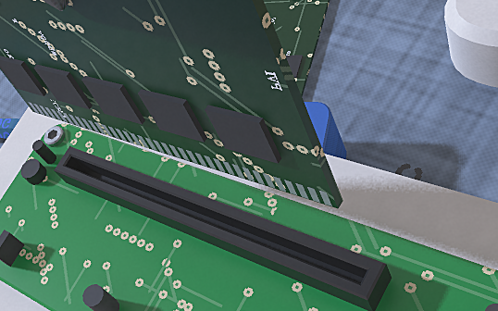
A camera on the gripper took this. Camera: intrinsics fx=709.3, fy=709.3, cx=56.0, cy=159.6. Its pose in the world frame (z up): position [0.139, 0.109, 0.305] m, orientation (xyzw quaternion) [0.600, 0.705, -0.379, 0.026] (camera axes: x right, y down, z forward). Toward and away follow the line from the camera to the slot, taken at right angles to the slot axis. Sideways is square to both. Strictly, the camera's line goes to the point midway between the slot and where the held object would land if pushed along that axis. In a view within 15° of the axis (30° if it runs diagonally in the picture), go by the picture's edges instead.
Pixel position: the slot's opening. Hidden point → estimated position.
[190, 208]
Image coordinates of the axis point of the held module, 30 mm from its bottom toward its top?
[85, 34]
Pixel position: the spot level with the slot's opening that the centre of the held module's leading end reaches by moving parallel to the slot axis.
[202, 207]
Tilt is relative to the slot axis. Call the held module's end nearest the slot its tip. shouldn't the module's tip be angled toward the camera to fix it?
no
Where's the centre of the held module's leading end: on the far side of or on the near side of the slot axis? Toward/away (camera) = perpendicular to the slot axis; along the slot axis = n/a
near side
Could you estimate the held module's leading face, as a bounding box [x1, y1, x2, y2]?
[37, 108, 333, 206]
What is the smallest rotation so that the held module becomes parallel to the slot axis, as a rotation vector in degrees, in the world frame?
[-2, 8, 0]
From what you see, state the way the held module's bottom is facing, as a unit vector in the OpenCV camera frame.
[0.48, 0.61, 0.63]
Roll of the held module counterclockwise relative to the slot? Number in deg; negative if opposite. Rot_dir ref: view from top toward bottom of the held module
-1
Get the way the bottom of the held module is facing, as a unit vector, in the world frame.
[0.13, 0.04, -0.99]
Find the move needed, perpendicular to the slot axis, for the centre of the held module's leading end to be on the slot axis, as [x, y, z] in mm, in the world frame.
[0.3, -2.6, 0.0]
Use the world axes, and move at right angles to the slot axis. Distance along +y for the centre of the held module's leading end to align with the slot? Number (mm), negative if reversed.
-2.6
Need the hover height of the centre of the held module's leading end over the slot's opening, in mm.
25.1 mm
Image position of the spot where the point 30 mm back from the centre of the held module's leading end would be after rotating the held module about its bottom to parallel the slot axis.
[84, 52]
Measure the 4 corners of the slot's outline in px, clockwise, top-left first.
[71, 155], [364, 268], [357, 281], [65, 165]
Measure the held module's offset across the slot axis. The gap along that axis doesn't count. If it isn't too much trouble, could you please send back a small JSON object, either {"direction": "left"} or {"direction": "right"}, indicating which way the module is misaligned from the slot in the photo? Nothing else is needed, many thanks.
{"direction": "right"}
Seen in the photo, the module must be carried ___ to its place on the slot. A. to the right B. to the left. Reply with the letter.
B
